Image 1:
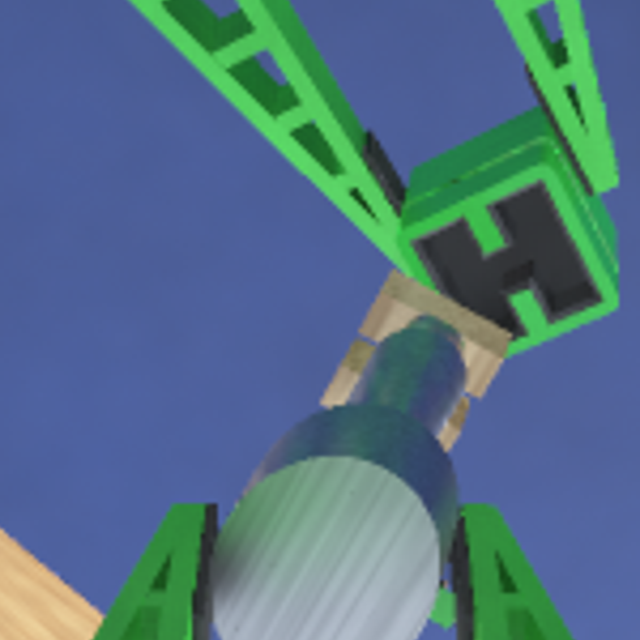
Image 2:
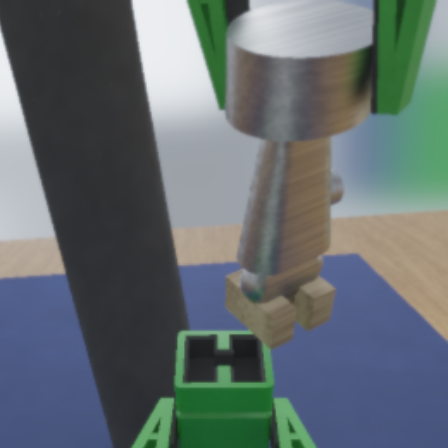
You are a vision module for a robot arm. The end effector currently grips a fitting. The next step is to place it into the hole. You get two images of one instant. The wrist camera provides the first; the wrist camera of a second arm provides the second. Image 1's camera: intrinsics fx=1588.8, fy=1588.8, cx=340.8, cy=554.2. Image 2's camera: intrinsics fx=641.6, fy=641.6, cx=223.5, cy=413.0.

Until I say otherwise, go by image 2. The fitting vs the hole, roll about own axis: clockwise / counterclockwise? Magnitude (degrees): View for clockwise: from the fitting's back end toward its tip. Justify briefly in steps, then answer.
Across its tip, its midline runs from x=248, y=329 to x=303, y=302
Matched to the hole, that would run from x=241, y=315 to x=312, y=315
So it's rolled about 35° counterclockwise
Answer: Counterclockwise, 35°
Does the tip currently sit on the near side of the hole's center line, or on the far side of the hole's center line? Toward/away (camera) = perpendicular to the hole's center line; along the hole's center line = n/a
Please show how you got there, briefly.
Image 2: tip at x=276, y=315, hole at x=223, y=357
Image 1: tip at x=422, y=353, hole at x=507, y=271
Let g be the gap along the axis, d the offset away from image 2's camera, and s the offset to the right in image 2
s ≈ 12.2 mm
In image 2 it looks 9.6 mm out along the axis: 0.8 g + 0.6 d - 0.03 s = 9.6
In image 1 it looks 11.2 mm out along the axis: 0.43 g + 0.8 d + 0.42 s = 11.2
Solving: g = 11.3 mm, d = 1.5 mm
Answer: Far side
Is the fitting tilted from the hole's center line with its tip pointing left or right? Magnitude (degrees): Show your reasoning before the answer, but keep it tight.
Tip at x=276, y=315
50 mm back along its center line: x=300, y=94
If it were straight, that would be at x=292, y=79
The difference has a component of 6.8 px right
At about 5.72 px/mm, that's 6.8 / 5.72 = 1.2 mm
Its back end leans asin(1.2 / 50) = 1° that way, so its tip points left
Answer: Left, 1°
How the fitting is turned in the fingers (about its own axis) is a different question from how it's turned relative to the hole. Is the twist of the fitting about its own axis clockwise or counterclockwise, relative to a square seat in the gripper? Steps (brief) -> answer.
Across its tip, its midline runs from x=248, y=329 to x=303, y=302
Square in the fingers, that would run from x=261, y=336 to x=291, y=295
So it's rolled about 26° clockwise
Answer: Clockwise
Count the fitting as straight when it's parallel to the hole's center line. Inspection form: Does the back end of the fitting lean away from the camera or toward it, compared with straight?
The back end leans 8° toward the camera.
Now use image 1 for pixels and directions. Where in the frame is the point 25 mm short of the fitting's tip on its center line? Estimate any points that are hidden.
x=387, y=431
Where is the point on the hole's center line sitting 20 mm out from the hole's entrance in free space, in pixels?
x=501, y=342
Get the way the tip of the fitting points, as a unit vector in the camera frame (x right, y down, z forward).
[0.20, -0.47, 0.86]
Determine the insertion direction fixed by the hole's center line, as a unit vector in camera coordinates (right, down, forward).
[0.12, -0.58, 0.81]
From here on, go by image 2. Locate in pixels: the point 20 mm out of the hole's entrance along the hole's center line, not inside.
x=224, y=284
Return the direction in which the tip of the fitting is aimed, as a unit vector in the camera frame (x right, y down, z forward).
[-0.02, 0.64, 0.77]
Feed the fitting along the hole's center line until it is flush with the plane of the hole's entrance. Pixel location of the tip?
x=274, y=354
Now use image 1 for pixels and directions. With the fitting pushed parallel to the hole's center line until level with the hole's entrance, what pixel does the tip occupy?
x=429, y=314
